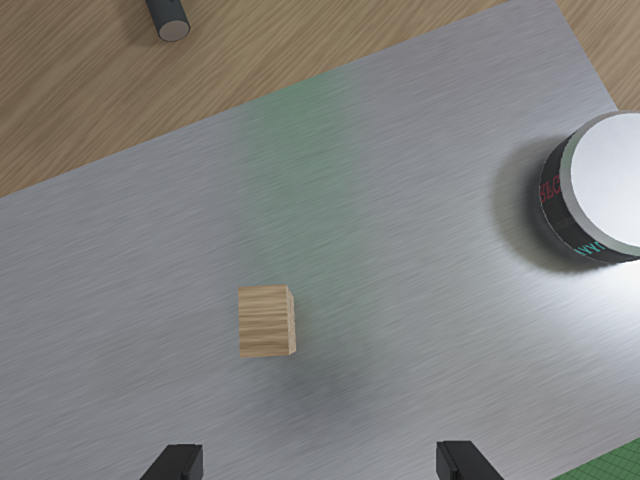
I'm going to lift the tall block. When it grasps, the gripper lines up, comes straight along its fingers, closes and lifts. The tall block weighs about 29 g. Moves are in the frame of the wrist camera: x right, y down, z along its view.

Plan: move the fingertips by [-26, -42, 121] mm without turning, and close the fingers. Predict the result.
It's held firmly, and lifts cleanly.

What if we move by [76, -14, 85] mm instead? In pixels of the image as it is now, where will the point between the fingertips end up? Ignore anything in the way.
[484, 347]

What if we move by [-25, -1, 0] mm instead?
[231, 455]

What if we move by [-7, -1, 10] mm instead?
[295, 440]

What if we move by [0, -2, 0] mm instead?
[319, 450]
